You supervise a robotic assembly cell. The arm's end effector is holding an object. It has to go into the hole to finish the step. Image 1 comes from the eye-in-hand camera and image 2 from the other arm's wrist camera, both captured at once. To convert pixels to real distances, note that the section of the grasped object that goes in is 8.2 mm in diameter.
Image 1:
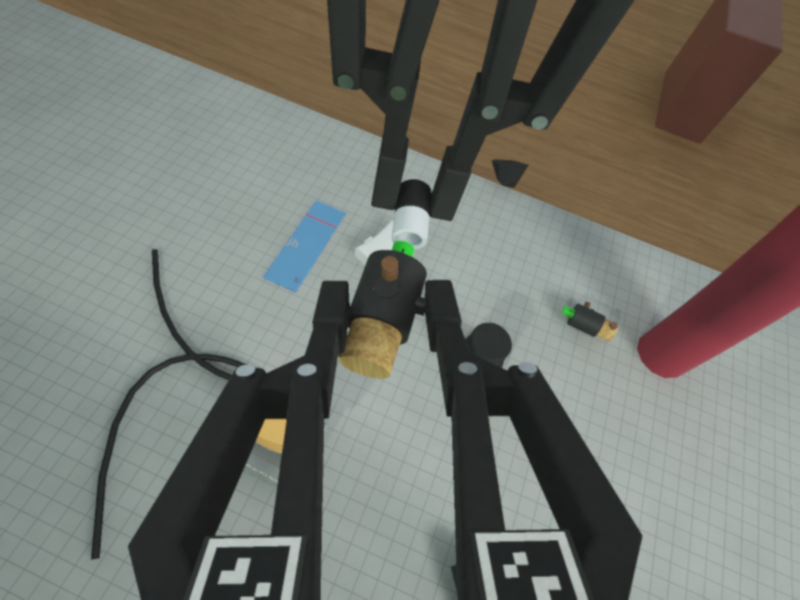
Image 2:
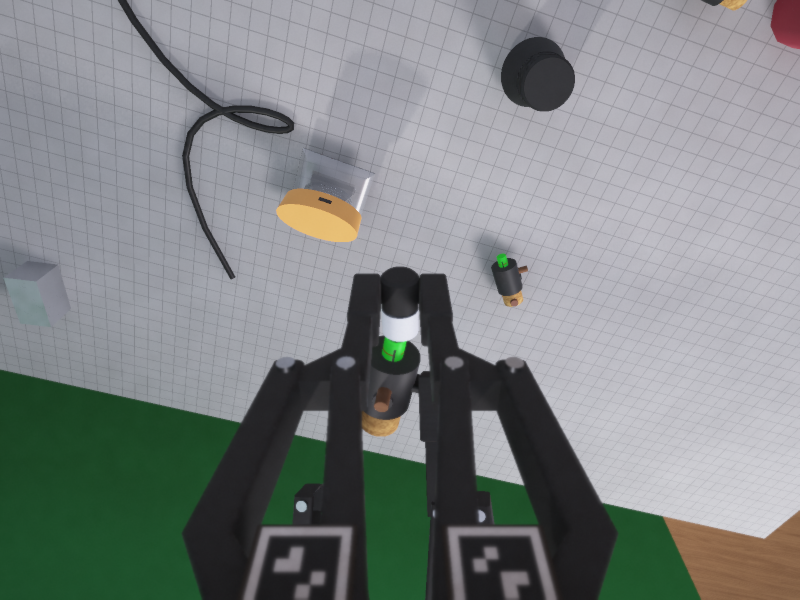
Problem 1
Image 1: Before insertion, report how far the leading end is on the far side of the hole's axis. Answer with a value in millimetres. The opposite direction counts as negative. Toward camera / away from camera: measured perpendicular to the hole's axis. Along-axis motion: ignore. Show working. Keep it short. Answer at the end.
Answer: Image 1: leading end at (403, 246), hole at (409, 239)
Image 2: leading end at (396, 336), hole at (400, 329)
Let g be the gap along the axis, d the offset away from image 1's camera, and s the offset to the right in image 1
s ≈ -1.6 mm
In image 1 it looks 2.7 mm out along the axis: 0.83 g + 0.55 d = 2.7
In image 2 it looks 2.3 mm out along the axis: 0.78 g - 0.62 d + 0.07 s = 2.3
Solving: g = 3.2 mm, d = 0.1 mm
Answer: 0.1
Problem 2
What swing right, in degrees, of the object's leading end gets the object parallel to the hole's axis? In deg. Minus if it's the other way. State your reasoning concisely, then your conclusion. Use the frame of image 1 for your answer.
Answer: Leading end at (403, 246)
30 mm back along its center line: (380, 318)
If it were straight, that would be at (395, 321)
The difference has a component of 15.0 px left
At about 2.96 px/mm, that's 15.0 / 2.96 = 5.1 mm
Its back end leans asin(5.1 / 30) = 10° that way, so its leading end points right
Answer: -10
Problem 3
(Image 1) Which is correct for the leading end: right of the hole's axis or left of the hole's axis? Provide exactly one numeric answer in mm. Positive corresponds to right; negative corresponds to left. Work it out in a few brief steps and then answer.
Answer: Leading end at (403, 246), hole at (409, 239)
Gap along the axis ≈ 3.2 mm
Pushed straight in, it lands at (404, 239)
Its miss has a component of 4.3 px left
Scale that way ≈ 2.72 px/mm
Offset = 4.3 / 2.72 = 1.6 mm
Answer: -1.6
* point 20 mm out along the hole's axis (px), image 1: (403, 287)
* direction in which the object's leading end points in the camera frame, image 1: [0.27, -0.86, 0.44]
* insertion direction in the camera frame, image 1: [0.10, -0.89, 0.45]
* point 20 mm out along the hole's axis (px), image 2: (400, 369)
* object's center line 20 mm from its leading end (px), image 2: (388, 373)
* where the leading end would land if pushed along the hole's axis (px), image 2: (396, 329)
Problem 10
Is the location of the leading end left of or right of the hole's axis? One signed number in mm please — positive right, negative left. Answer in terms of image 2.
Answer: -1.5
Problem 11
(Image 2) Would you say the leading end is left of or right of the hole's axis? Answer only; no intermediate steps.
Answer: left
